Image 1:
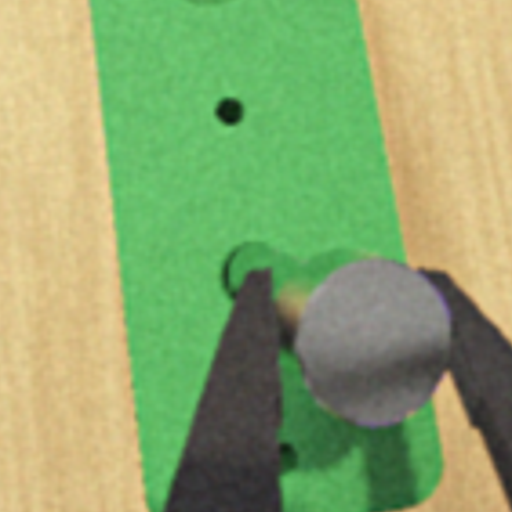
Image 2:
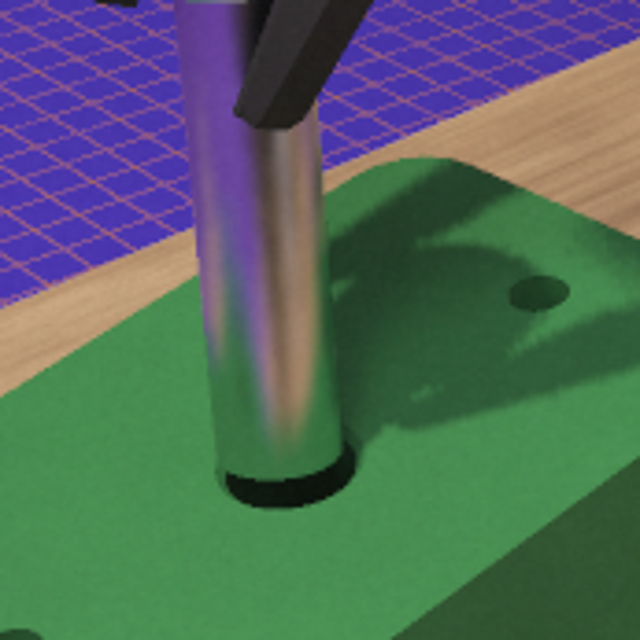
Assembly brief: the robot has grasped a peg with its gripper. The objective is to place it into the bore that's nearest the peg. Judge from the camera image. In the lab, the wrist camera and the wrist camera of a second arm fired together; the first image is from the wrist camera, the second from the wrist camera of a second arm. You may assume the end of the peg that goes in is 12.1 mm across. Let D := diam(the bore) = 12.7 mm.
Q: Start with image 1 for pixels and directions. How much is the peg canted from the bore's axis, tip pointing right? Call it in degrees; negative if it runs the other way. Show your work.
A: Tip at [258, 273]
50 mm back along its center line: [347, 324]
If it were straight, that would be at [305, 263]
The difference has a component of 41.7 px right
At about 7.07 px/mm, that's 41.7 / 7.07 = 5.9 mm
Its tail end leans asin(5.9 / 50) = 7° that way, so its tip points left
Answer: -7

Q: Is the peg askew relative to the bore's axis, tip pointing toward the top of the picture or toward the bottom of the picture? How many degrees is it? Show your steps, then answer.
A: Tip at [258, 273]
50 mm back along its center line: [347, 324]
If it were straight, that would be at [305, 263]
The difference has a component of 61.0 px toward the bottom of the picture
At about 7.34 px/mm, that's 61.0 / 7.34 = 8.3 mm
Its tail end leans asin(8.3 / 50) = 10° that way, so its tip points toward the top of the picture
Answer: up, 10 deg
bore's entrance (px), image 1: [254, 277]
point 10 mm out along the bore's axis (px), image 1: [261, 275]
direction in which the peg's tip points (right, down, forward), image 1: [-0.22, 0.06, 0.97]
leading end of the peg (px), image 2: [279, 451]
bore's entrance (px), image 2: [290, 462]
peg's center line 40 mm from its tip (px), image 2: [246, 55]
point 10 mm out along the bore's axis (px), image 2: [274, 378]
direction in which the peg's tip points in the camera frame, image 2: [0.04, 0.90, 0.43]
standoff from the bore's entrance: 1.4 mm
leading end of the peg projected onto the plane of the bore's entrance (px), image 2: [281, 462]
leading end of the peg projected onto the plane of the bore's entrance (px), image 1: [257, 274]
